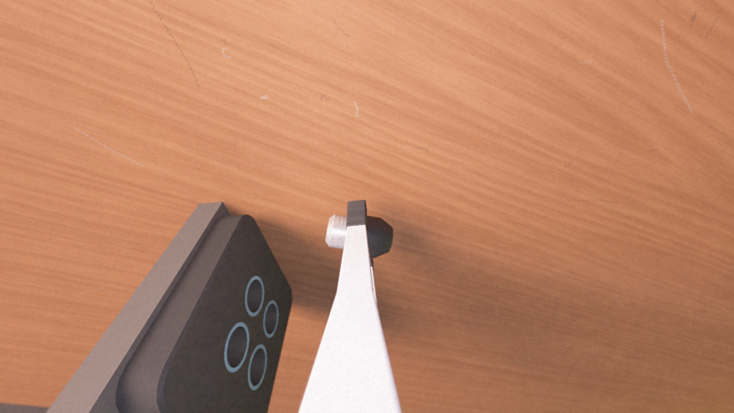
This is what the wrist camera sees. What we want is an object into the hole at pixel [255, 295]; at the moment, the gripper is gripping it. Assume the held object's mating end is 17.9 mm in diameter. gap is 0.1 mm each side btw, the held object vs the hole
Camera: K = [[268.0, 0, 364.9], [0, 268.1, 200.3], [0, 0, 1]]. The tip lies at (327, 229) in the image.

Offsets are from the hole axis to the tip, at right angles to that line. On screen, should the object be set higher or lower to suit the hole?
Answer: lower
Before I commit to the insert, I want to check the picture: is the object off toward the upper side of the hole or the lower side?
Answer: It's off toward the upper side in the picture.
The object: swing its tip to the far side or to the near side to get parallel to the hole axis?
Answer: far side
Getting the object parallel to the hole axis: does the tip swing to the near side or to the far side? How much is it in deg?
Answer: 14° to the far side
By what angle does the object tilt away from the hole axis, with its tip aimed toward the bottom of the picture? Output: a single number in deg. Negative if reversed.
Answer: -12
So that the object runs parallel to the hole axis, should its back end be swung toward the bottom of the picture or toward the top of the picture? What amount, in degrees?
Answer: 12° up
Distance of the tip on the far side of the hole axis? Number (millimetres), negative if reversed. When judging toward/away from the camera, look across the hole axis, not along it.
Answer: -12.3
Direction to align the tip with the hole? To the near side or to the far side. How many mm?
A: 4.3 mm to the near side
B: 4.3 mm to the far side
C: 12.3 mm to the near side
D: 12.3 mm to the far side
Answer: D
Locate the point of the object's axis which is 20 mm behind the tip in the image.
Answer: (363, 235)
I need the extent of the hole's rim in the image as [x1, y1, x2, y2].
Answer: [246, 279, 262, 312]
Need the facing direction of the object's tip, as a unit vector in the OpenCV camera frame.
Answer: [-0.98, -0.17, -0.12]
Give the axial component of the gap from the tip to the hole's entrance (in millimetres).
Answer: 46.3
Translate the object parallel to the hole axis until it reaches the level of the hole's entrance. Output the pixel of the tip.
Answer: (245, 235)
